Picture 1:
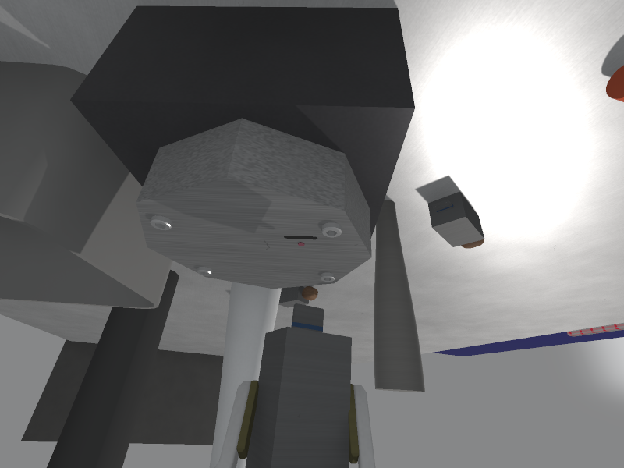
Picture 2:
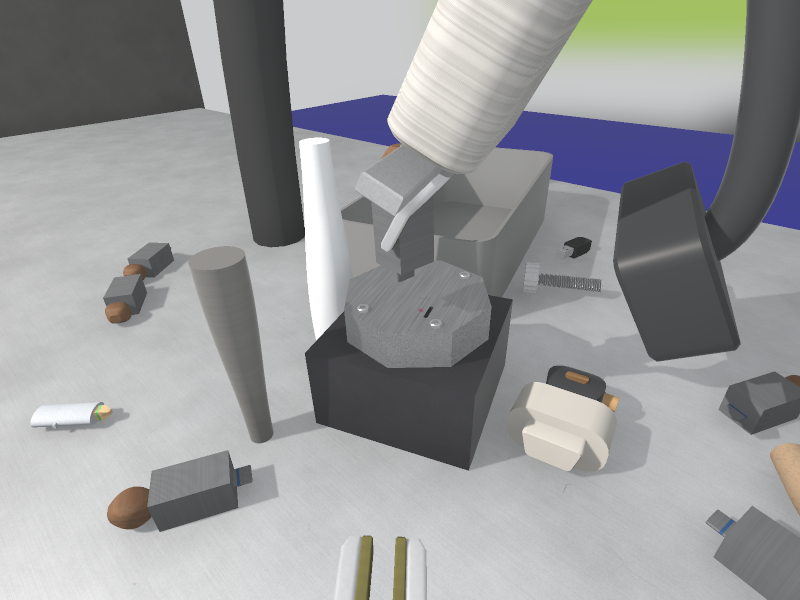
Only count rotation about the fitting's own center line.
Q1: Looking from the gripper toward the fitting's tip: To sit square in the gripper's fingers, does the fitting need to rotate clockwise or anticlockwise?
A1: anticlockwise
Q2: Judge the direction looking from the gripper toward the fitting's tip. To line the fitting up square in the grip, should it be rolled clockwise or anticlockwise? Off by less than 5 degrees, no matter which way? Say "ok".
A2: anticlockwise
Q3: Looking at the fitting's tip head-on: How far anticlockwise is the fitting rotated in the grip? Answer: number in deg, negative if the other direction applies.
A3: 28
